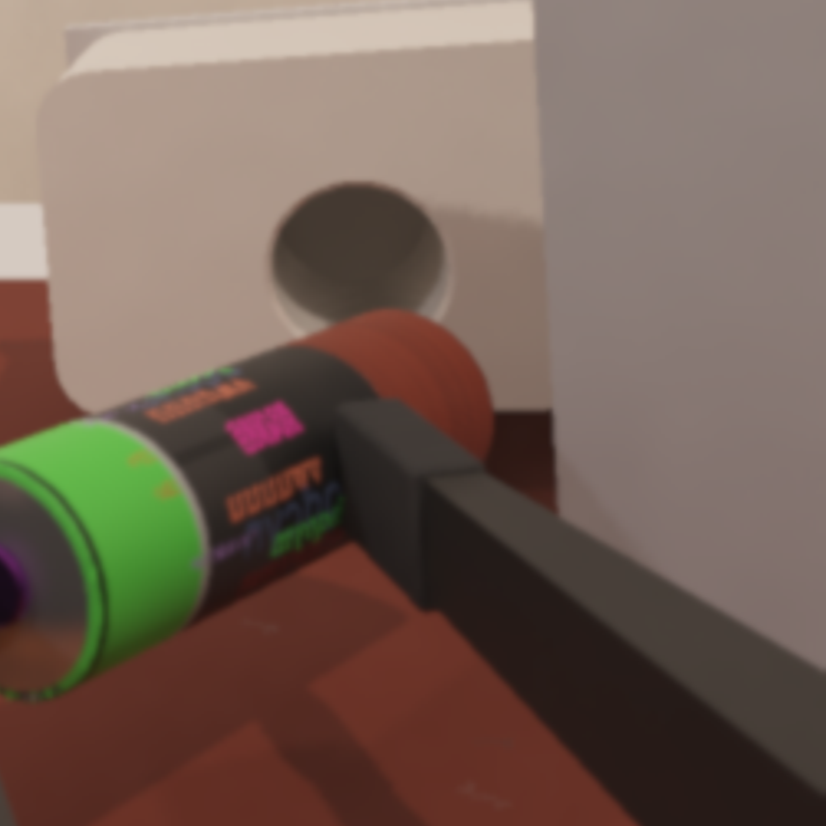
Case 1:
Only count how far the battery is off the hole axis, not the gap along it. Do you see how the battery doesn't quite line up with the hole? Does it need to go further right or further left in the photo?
It needs to go further left.
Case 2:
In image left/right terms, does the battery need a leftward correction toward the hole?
Yes
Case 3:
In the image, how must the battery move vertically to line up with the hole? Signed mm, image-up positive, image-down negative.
+4.2 mm
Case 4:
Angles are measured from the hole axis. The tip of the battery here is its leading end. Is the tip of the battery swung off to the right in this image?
Yes.
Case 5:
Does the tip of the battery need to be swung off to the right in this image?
No.
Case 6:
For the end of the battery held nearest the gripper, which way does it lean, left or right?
left
